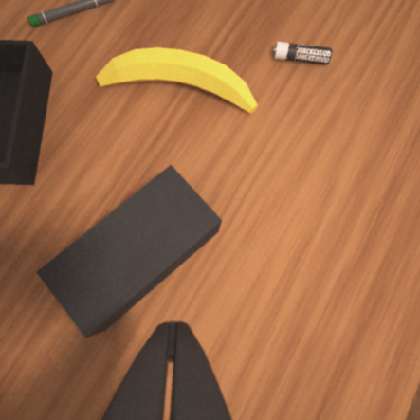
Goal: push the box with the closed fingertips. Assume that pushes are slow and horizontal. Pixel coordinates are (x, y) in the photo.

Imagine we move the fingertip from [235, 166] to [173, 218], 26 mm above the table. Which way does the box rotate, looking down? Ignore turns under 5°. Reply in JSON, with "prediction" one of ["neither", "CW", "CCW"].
{"prediction": "neither"}
